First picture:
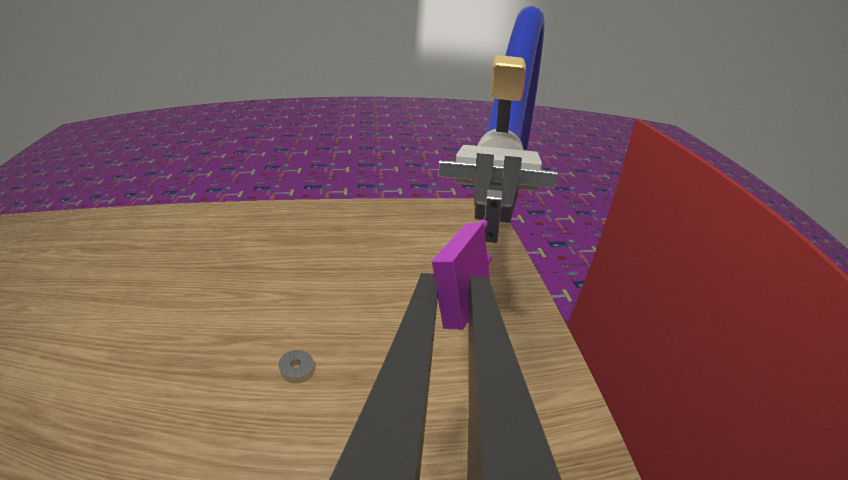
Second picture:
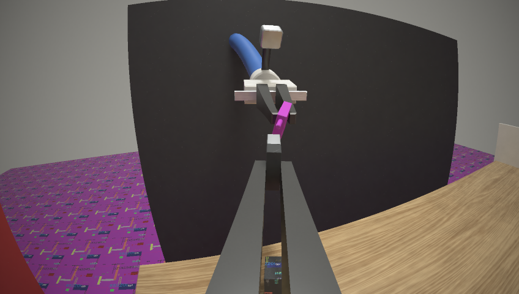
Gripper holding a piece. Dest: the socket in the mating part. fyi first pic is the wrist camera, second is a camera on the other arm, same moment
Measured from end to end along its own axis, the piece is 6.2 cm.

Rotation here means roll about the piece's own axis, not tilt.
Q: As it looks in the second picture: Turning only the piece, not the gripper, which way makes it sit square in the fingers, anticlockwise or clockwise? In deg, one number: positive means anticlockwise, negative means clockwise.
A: 12

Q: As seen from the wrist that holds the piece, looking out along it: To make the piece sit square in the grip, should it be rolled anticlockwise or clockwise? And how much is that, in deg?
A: Clockwise, 12 deg

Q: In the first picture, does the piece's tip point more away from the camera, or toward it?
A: Away

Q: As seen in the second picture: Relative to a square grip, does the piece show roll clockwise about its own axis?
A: Yes
